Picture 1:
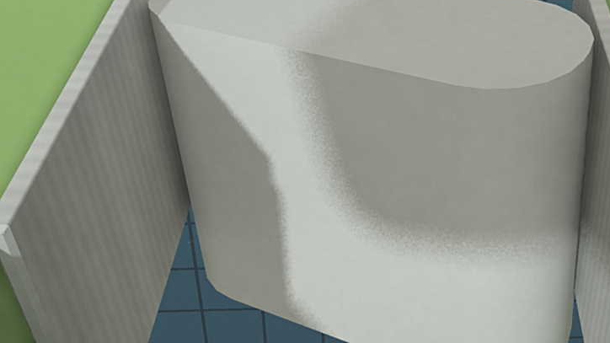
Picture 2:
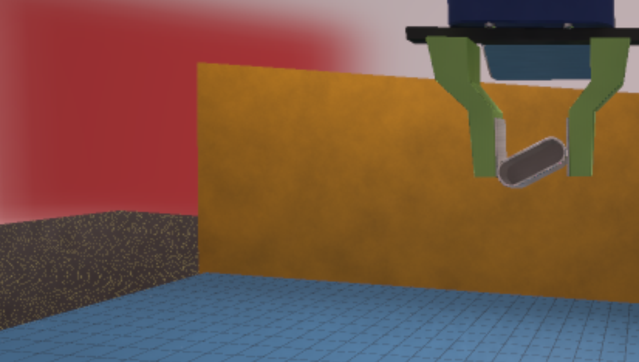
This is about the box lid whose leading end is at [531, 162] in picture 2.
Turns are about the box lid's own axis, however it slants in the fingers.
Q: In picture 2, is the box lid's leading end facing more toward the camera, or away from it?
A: toward
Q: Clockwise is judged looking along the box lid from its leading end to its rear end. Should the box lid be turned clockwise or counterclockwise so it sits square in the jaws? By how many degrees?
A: 27.1° clockwise
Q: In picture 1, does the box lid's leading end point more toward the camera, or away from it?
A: away
